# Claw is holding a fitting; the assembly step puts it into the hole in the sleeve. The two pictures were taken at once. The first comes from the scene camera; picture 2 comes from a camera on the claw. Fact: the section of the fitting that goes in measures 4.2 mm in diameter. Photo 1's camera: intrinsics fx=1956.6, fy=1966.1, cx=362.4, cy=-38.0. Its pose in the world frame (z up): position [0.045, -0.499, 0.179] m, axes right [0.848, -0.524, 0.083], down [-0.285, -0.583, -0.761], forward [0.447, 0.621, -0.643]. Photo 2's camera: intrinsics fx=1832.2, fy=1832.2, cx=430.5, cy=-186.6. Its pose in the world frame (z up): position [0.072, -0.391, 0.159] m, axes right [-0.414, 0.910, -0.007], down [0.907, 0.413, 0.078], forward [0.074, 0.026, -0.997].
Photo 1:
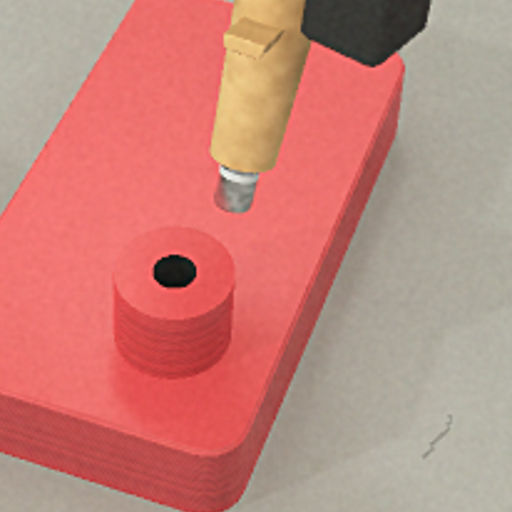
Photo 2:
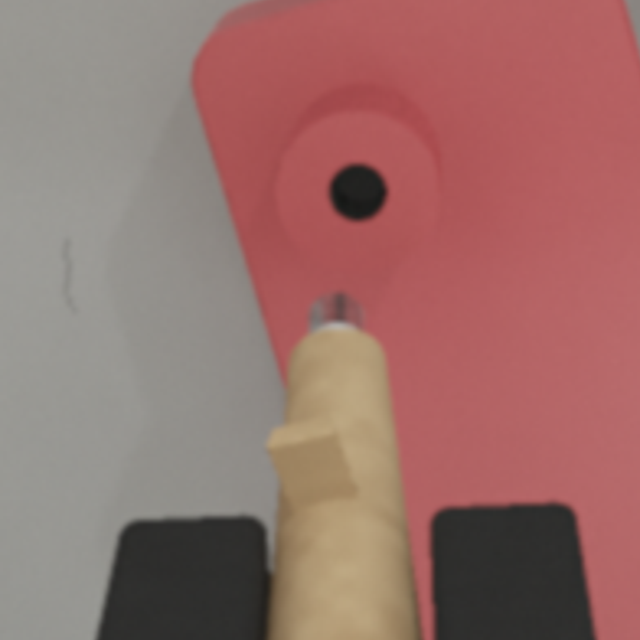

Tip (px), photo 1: (232, 204)
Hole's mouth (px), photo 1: (174, 271)
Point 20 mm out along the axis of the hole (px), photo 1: (179, 136)
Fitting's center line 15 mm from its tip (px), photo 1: (261, 75)
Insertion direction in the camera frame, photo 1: [-0.08, 0.76, 0.64]
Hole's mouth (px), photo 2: (358, 192)
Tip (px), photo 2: (335, 311)
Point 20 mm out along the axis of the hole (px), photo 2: (343, 278)
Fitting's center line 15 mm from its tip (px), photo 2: (339, 463)
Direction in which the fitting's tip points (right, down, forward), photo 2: [-0.07, -0.44, 0.89]
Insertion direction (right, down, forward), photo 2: [0.01, -0.08, 1.00]
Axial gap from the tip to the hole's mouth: 5 mm
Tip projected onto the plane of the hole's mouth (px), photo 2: (339, 290)
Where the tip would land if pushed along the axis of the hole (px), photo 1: (230, 234)
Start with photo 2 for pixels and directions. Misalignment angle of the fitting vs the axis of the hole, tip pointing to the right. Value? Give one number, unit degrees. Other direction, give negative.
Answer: -8
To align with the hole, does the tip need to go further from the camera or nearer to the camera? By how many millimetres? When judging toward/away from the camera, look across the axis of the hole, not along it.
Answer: Nearer, 8 mm
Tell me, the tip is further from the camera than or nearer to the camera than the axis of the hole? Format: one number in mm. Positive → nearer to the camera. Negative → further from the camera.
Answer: -8
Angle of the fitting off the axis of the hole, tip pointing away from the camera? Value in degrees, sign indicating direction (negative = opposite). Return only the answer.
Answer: -21
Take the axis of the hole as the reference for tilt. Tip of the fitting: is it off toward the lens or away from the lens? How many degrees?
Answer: Toward the lens, 21°
